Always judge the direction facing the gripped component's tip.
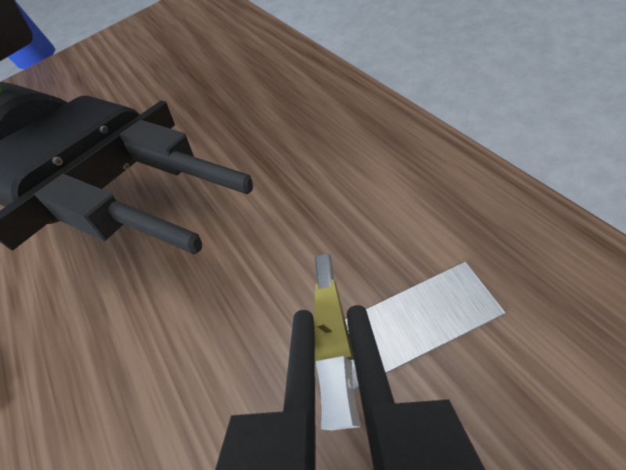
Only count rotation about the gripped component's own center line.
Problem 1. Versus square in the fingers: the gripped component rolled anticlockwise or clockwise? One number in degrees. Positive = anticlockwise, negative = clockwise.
-19
